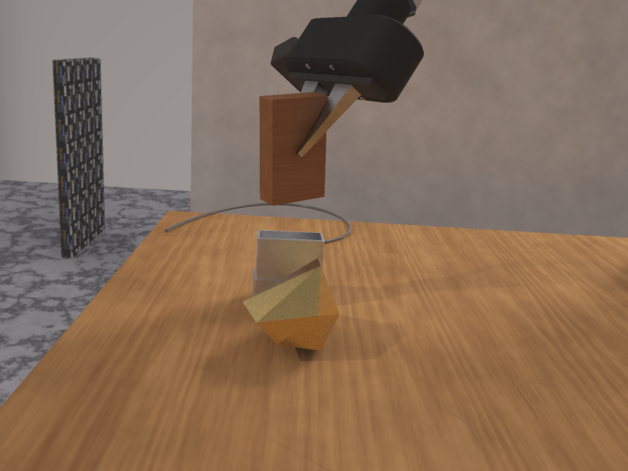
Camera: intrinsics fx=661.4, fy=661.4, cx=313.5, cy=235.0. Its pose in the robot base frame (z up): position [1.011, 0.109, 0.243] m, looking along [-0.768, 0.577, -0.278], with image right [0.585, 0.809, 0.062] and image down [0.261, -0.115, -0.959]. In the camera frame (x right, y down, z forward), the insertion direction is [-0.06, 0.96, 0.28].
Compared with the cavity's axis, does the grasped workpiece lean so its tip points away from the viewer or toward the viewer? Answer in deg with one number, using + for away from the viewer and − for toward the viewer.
+4
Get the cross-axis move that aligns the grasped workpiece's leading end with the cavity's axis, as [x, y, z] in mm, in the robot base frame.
[0.0, 0.0, 0.0]
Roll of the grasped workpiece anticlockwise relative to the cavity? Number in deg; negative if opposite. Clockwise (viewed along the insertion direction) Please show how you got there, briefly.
Across its tip, its midline runs from (266,202) to (317,194)
Matched to the cavity, that would run from (262,198) to (322,198)
So it's rolled about 30° anticlockwise
So: +30
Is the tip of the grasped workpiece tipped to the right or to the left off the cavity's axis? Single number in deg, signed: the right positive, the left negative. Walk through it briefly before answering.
Tip at (292,198)
50 mm back along its center line: (293,138)
If it were straight, that would be at (295,137)
The difference has a component of 2.4 px to the left
At about 1.24 px/mm, that's 2.4 / 1.24 = 1.9 mm
Its back end leans asin(1.9 / 50) = 2° that way, so its tip points to the right
So: +2
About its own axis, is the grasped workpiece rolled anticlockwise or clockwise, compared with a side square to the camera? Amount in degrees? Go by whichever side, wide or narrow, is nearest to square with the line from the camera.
anticlockwise, 32°
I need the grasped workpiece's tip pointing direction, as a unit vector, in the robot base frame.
[-0.04, 0.08, -1.00]
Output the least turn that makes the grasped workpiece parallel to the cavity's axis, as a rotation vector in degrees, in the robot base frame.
[-4, -2, 0]
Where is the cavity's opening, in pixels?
(290,235)
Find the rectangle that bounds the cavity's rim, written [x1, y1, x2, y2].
[259, 230, 321, 240]
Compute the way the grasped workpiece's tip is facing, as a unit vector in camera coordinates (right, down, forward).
[-0.02, 0.94, 0.35]
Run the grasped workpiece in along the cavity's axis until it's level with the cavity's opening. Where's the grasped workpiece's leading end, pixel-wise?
(290,235)
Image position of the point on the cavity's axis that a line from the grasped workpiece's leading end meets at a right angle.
(292,198)
